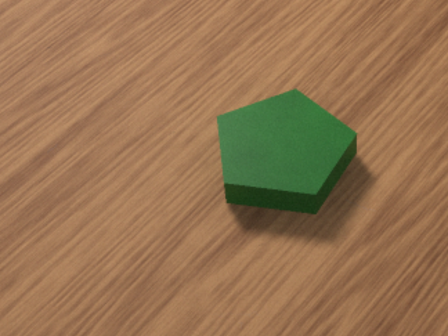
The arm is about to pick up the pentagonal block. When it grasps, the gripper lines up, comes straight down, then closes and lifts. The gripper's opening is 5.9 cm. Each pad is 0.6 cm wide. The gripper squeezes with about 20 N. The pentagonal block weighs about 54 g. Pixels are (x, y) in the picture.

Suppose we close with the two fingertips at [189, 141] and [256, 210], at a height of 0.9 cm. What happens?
It slips out as the fingers close.
